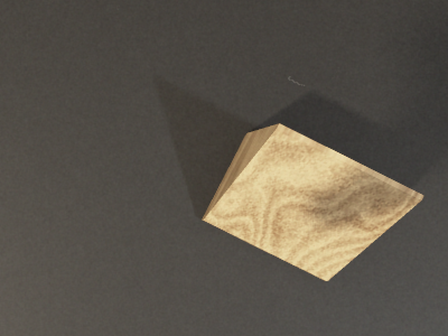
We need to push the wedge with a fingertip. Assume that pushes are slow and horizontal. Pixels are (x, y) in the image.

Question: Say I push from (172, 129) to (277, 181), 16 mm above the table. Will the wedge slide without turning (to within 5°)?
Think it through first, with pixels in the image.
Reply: In the image, it goes mostly right.
The center of mass is at (305, 195).
The push's line passes through the center of mass.
Pushing right, through the center of mass, slides it with almost no turn.
Answer: Yes
